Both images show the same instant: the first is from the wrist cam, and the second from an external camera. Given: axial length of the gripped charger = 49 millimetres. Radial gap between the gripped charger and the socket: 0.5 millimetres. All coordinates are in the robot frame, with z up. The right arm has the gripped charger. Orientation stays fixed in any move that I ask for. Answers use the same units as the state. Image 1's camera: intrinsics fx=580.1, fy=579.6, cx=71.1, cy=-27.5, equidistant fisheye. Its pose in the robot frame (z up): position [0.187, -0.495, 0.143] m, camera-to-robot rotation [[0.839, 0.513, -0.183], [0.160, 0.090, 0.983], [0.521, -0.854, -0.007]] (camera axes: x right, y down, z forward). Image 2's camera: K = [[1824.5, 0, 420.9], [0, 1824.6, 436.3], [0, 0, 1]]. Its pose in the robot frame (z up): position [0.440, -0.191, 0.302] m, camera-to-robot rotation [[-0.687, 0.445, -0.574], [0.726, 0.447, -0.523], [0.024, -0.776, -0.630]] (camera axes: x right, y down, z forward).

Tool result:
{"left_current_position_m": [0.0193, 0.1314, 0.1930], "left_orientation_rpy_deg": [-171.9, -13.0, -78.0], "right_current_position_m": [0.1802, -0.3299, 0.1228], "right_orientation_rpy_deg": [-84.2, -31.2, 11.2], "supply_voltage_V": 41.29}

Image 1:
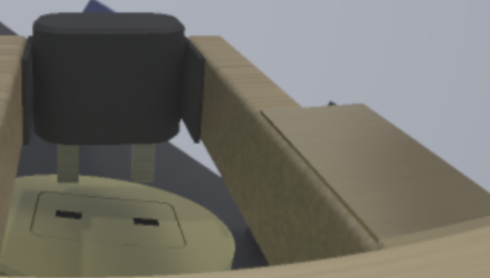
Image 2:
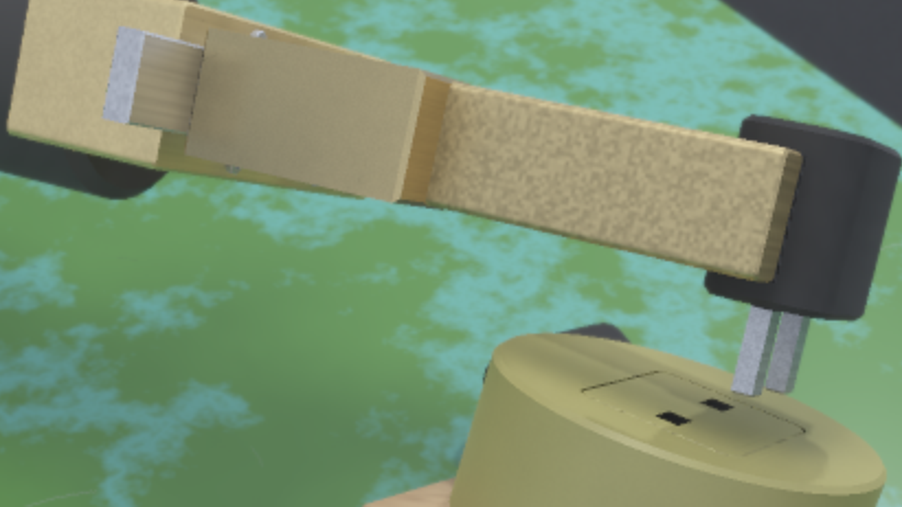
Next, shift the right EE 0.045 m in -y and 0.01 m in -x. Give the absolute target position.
[0.1702, -0.3749, 0.1228]
